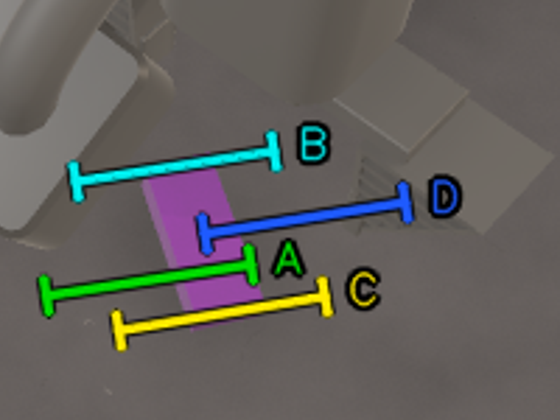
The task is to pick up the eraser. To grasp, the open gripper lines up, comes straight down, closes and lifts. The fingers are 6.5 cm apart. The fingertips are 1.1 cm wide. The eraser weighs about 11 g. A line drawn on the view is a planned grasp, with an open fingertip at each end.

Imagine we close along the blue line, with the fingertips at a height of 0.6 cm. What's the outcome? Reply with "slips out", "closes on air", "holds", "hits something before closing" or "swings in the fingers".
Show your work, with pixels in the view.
Open fingertips: (204, 233) and (405, 202)
Way in: a finger hits the eraser at (185, 210).
Answer: hits something before closing
